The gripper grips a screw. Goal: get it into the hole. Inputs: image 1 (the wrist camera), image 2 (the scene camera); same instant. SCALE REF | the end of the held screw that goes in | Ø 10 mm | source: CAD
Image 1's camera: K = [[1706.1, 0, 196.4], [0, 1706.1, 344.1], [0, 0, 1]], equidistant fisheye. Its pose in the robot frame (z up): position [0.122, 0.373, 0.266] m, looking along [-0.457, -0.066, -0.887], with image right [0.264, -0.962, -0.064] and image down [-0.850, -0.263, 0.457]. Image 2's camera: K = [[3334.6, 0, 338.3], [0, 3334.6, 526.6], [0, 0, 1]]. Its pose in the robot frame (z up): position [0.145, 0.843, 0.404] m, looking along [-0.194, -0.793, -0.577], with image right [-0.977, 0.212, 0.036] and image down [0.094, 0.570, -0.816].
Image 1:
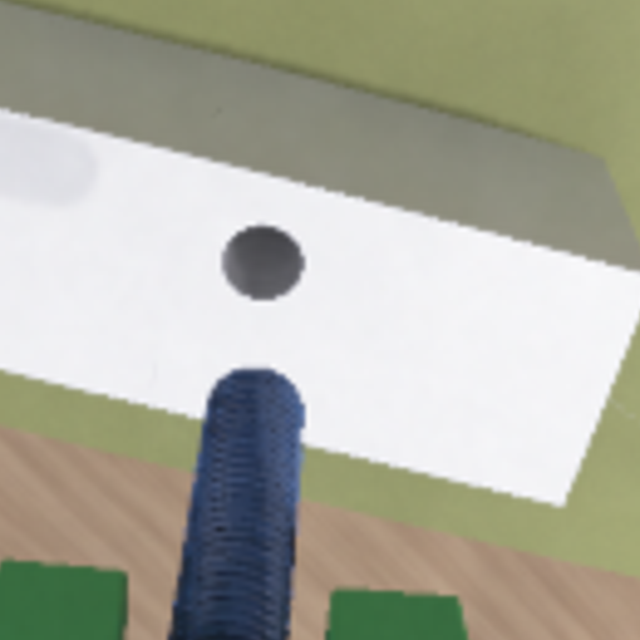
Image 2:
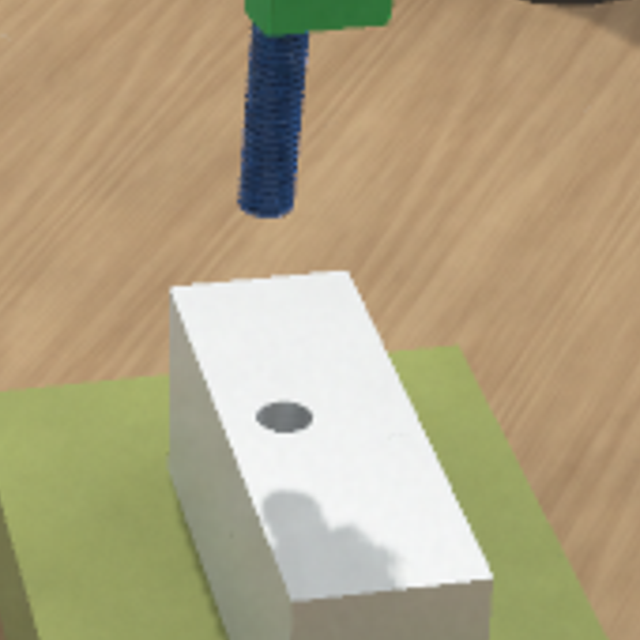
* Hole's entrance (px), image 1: (262, 263)
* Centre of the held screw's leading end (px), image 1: (255, 405)
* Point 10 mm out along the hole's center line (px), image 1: (260, 298)
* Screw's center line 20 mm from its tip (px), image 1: (242, 523)
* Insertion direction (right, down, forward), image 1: [0.06, -0.46, 0.89]
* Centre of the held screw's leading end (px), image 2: (265, 205)
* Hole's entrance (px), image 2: (284, 417)
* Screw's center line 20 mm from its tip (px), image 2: (274, 102)
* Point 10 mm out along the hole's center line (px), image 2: (286, 370)
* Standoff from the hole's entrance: 44 mm
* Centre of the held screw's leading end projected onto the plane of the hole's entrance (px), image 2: (259, 421)
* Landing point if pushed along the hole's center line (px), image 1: (267, 228)
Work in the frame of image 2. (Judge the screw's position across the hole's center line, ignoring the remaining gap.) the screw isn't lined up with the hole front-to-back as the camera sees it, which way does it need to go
back, away from the camera
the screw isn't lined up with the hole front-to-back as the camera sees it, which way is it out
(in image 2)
forward, toward the camera
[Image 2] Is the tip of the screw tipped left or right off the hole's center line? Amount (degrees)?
2.9 degrees left
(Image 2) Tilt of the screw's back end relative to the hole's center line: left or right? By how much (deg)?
2.9 degrees right
